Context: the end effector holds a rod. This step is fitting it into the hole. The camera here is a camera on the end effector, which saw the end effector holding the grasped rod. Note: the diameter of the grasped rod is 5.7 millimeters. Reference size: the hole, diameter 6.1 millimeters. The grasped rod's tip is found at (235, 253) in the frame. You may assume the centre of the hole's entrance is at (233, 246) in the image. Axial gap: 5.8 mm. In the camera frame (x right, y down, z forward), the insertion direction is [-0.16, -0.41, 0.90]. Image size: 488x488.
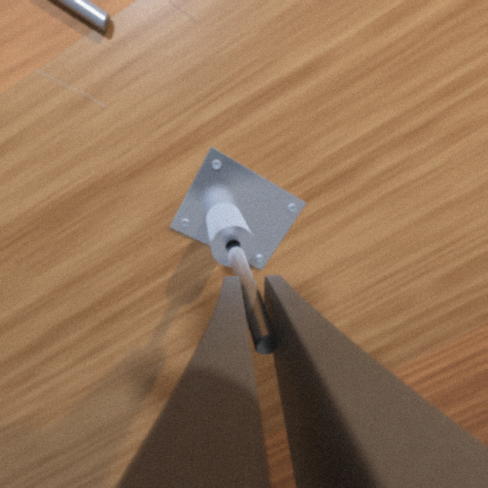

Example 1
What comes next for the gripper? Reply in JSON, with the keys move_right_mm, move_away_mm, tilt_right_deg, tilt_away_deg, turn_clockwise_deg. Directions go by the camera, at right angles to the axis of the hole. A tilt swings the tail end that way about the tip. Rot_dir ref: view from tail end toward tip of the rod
{"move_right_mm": -0.1, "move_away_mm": 0.0, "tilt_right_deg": 0, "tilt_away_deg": 0, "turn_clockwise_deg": 0}
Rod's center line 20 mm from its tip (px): (245, 281)
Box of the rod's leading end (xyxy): [229, 247, 242, 259]
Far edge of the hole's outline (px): (235, 253)
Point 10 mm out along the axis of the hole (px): (237, 258)
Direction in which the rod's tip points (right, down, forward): [-0.15, -0.41, 0.90]
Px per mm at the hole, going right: 2.6
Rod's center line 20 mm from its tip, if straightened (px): (245, 281)
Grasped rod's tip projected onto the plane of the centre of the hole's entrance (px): (233, 246)
